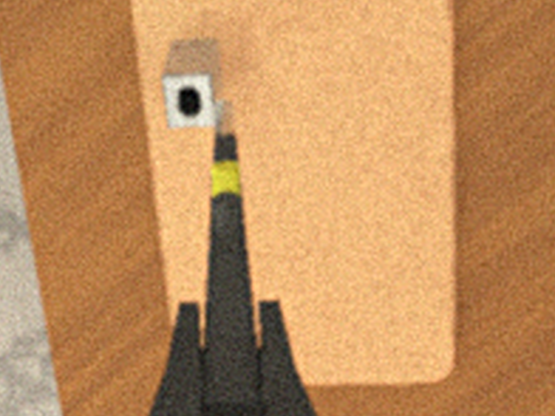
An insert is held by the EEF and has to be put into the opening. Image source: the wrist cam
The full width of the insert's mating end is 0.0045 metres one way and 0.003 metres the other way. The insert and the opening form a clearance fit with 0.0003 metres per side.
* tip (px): [224, 112]
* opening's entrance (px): [189, 101]
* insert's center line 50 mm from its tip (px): [230, 341]
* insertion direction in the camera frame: [0.08, -0.39, 0.91]
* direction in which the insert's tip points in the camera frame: [0.00, -0.42, 0.91]
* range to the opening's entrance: 17.1 cm
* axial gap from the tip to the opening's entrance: 4 mm
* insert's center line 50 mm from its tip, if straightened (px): [189, 328]
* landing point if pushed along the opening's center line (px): [226, 101]
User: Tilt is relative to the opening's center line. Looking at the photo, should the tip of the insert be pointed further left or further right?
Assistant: It should be pointed further right.
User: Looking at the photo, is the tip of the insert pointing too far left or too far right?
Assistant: It's pointing too far left.
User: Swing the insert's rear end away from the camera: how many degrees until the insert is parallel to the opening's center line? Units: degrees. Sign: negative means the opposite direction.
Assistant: -1
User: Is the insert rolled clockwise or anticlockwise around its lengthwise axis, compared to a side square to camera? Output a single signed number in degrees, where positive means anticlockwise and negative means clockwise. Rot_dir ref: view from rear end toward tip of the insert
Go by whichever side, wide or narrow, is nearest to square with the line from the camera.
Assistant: 0
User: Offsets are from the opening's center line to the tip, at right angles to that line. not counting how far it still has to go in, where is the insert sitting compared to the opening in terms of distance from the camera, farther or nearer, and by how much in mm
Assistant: nearer, 1 mm
